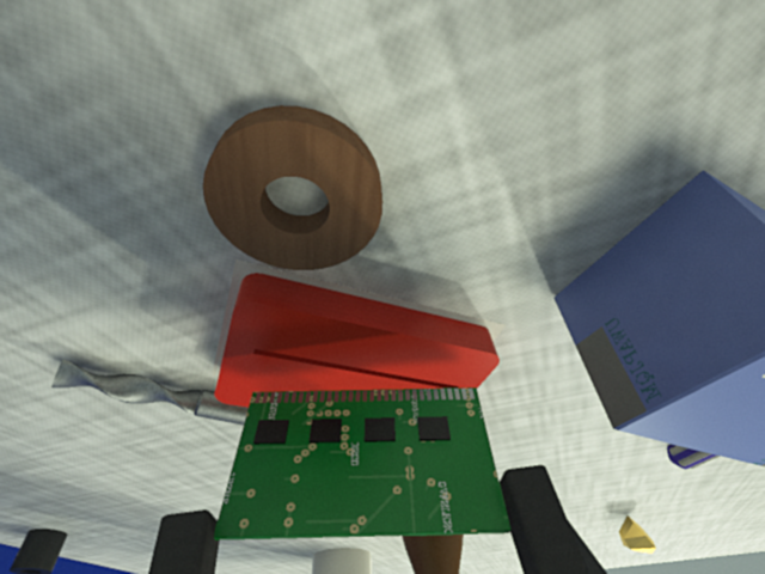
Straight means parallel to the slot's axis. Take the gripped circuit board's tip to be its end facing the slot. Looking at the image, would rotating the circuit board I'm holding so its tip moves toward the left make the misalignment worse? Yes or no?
No

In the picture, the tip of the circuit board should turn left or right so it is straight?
left

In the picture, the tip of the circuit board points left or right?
right

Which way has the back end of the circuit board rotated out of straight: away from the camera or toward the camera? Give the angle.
Toward the camera, 2°

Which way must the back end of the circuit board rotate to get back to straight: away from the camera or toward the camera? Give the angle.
Away from the camera, 2°

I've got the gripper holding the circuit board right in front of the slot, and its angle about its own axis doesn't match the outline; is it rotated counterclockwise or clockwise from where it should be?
It's rotated 22° counterclockwise from where it should be.

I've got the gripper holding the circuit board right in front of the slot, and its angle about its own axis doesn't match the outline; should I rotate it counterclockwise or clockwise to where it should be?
Rotate it 22° clockwise.
